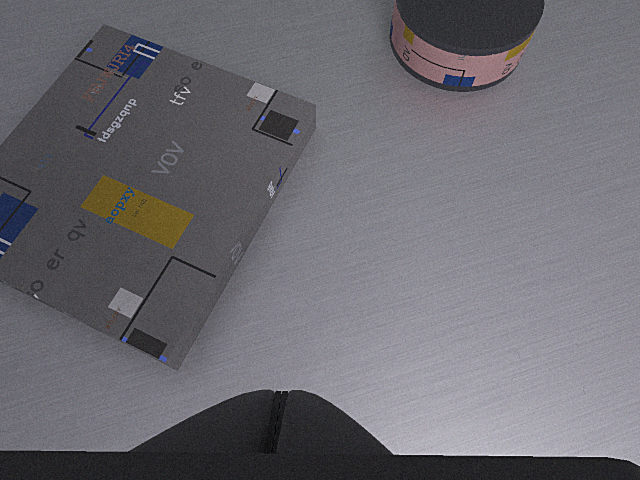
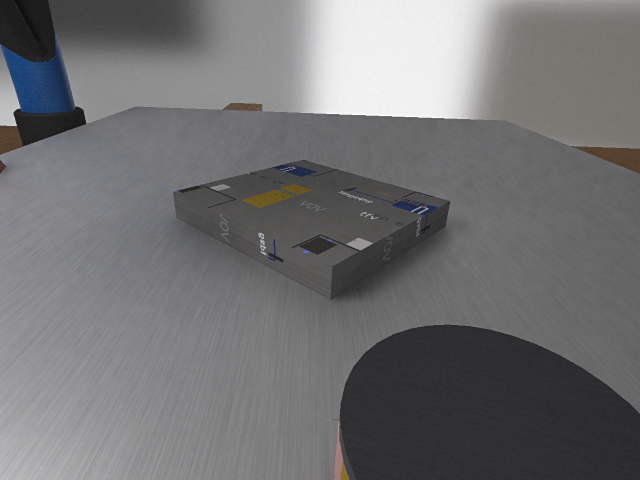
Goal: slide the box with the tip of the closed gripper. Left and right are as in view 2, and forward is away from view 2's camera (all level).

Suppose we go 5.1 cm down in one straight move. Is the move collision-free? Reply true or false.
true
